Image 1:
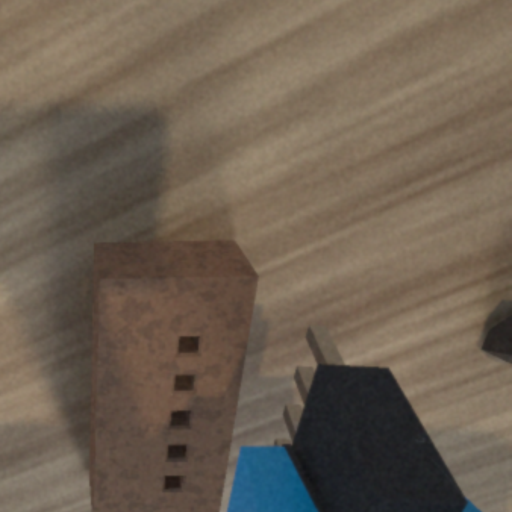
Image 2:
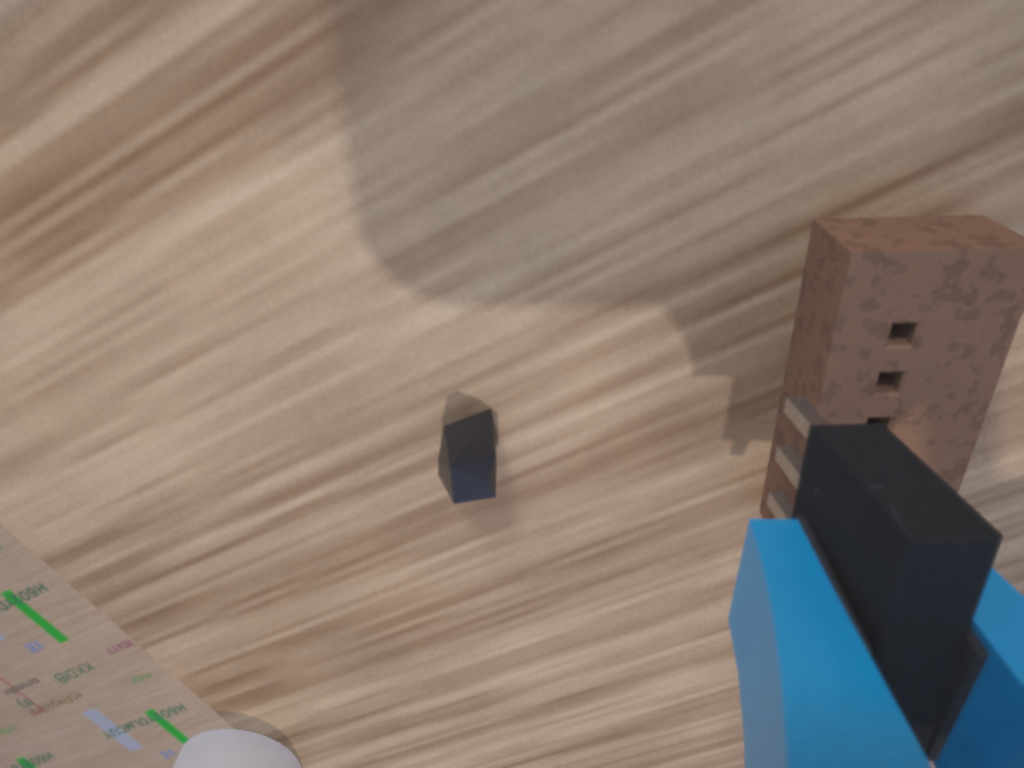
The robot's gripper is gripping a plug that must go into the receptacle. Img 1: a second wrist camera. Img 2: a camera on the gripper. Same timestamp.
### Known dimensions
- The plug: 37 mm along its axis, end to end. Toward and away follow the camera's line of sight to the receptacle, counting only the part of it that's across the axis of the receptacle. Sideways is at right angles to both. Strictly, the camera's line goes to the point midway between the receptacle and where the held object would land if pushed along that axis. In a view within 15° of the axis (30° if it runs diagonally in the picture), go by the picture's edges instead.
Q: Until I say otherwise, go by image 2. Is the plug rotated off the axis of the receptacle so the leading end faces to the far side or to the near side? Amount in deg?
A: far side, 1 degree
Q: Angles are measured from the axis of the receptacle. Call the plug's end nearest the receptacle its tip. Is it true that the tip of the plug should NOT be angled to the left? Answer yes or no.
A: yes
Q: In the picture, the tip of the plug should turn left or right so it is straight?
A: right
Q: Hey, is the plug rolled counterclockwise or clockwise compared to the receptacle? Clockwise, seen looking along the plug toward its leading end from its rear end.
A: clockwise
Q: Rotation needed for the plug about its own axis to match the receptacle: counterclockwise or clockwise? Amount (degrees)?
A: counterclockwise, 2 degrees
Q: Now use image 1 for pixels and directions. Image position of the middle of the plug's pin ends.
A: [291, 409]
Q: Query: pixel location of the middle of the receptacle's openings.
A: [180, 419]
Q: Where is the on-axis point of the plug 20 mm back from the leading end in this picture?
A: [325, 504]
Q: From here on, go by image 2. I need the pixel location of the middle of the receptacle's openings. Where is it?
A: [877, 428]
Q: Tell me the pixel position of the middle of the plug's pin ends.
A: [775, 497]
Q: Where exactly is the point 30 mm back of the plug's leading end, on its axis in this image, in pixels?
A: [875, 647]
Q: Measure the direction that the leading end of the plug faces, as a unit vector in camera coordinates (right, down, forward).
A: [-0.04, -0.43, 0.90]
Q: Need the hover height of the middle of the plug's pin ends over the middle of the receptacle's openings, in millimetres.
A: 7.1 mm
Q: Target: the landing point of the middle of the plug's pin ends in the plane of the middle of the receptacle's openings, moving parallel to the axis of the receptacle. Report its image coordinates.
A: [762, 469]
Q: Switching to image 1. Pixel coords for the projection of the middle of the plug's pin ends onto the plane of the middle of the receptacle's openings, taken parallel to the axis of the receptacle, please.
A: [278, 384]
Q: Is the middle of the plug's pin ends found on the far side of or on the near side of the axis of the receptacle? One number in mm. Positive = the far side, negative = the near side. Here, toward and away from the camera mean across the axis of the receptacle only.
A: -0.3
